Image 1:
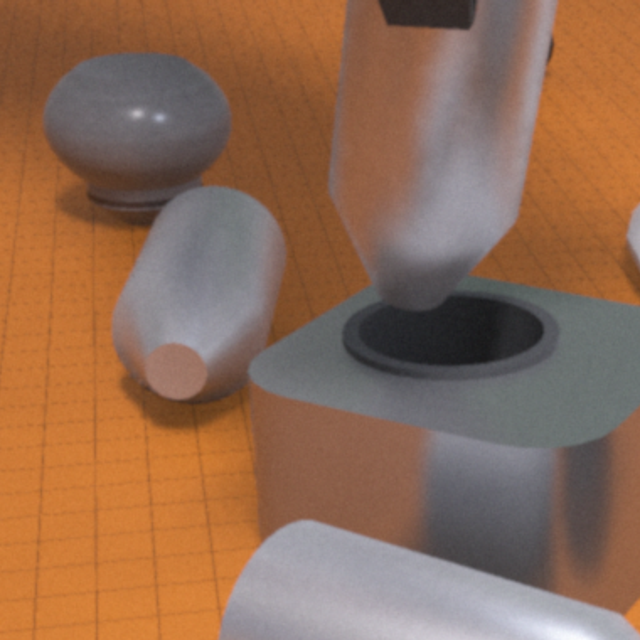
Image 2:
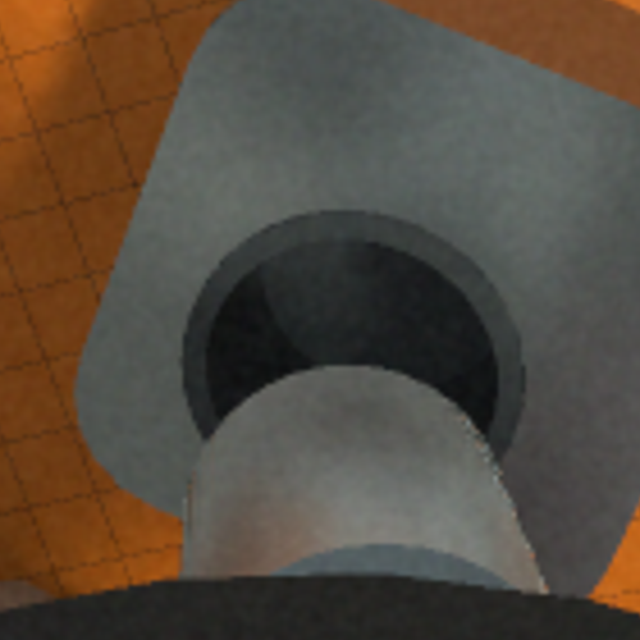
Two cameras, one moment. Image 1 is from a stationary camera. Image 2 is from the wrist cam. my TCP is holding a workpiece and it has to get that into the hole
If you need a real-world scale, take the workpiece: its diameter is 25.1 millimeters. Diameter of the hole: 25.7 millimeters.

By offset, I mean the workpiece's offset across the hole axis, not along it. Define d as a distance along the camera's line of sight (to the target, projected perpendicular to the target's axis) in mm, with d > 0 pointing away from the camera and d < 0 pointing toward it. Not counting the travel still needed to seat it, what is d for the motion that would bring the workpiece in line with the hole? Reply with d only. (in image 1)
-1
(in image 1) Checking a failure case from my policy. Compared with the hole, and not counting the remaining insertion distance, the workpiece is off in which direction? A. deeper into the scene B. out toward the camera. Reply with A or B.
A
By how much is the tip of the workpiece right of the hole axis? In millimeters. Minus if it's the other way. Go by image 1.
-5
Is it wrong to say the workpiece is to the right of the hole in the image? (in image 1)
Yes
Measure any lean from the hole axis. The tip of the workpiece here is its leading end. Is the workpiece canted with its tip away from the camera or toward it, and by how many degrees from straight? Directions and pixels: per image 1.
Tip away from the camera, 13°
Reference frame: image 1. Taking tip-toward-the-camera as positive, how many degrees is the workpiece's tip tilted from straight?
-13 degrees
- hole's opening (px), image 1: (451,329)
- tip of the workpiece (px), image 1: (410,290)
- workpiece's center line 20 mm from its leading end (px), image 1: (429,162)
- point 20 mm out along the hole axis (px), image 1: (449,188)
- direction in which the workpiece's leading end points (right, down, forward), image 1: [-0.16, 0.75, 0.64]
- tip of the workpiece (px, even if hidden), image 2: (337,463)
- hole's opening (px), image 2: (350,377)
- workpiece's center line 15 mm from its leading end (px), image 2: (346,521)
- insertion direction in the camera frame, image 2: [0.15, -0.32, 0.94]
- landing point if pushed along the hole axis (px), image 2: (347,435)
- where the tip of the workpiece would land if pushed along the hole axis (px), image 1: (411,326)
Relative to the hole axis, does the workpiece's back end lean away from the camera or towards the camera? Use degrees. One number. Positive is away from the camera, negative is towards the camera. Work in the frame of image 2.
-13
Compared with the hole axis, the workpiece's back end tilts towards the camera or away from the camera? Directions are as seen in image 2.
towards
